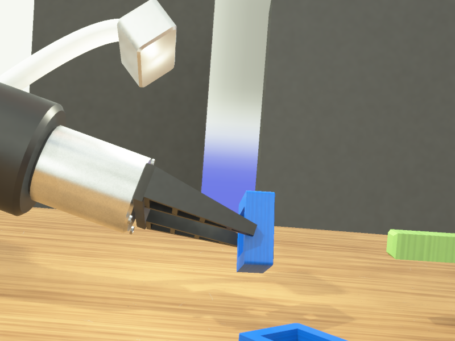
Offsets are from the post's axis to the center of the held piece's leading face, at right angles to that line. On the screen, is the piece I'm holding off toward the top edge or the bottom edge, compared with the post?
top
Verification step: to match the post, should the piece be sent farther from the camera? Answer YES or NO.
YES
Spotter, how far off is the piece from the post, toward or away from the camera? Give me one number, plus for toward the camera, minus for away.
+10.8 mm
